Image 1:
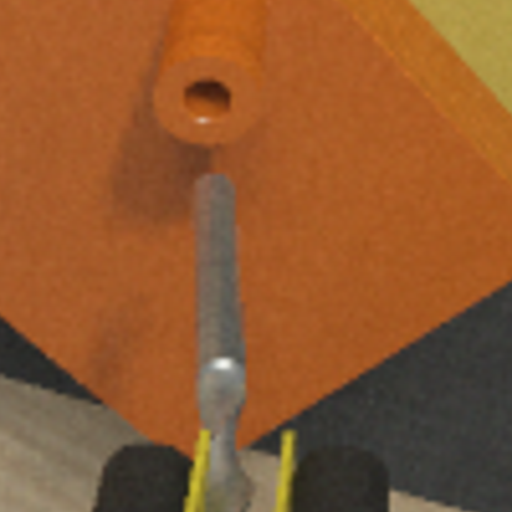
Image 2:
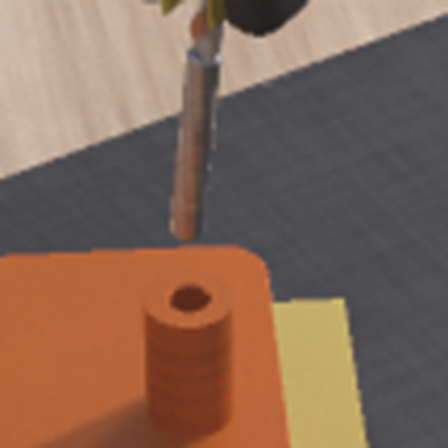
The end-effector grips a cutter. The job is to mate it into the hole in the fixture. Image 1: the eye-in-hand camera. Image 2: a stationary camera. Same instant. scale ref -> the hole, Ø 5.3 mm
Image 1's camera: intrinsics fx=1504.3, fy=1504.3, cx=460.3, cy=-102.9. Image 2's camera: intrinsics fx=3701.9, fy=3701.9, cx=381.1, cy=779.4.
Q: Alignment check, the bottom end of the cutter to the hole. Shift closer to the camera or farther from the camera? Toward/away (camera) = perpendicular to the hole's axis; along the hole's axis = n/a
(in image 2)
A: Farther

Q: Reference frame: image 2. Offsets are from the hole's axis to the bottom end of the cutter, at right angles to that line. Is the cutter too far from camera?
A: No

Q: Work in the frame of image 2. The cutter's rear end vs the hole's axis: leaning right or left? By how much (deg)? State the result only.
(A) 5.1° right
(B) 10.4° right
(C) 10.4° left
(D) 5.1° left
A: A
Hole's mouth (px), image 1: [207, 101]
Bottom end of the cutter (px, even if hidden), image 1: [213, 187]
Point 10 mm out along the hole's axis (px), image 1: [200, 154]
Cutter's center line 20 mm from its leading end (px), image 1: [219, 316]
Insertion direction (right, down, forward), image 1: [-0.07, -0.44, 0.89]
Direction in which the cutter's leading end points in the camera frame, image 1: [-0.17, -0.43, 0.89]
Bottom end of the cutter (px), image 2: [187, 232]
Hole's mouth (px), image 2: [188, 298]
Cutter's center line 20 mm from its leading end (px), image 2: [199, 107]
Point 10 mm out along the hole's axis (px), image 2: [187, 237]
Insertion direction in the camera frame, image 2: [-0.02, 0.69, 0.72]
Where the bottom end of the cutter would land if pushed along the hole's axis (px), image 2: [188, 311]
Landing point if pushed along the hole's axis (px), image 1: [221, 117]

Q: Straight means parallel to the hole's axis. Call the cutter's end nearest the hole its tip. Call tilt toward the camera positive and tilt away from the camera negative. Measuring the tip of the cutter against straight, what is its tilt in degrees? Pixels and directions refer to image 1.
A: -1.7°

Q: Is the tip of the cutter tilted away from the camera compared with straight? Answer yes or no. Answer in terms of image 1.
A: yes
